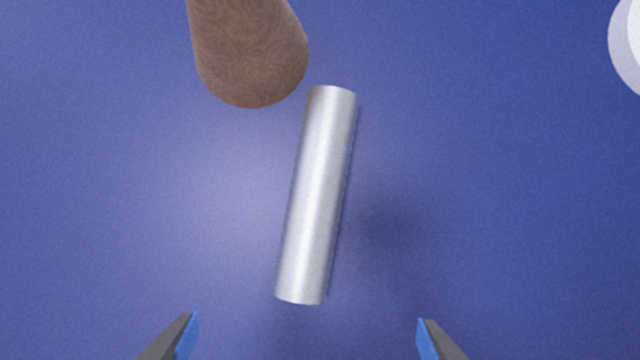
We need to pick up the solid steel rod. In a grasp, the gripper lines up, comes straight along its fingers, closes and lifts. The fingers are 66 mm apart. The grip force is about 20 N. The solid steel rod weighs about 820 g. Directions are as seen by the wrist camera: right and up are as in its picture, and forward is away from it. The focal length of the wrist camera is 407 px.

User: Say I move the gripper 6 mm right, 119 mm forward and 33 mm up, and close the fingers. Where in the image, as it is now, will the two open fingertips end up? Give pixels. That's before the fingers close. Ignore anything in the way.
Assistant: [268, 197] and [378, 201]

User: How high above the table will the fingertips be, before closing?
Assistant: 20 mm

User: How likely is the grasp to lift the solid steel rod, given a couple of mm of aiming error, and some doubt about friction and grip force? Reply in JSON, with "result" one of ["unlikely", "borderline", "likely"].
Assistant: {"result": "borderline"}

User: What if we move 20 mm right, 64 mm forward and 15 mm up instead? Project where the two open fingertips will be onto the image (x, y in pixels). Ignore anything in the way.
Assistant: [285, 241] and [427, 246]

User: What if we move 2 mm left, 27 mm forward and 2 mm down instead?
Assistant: [216, 304] and [395, 309]
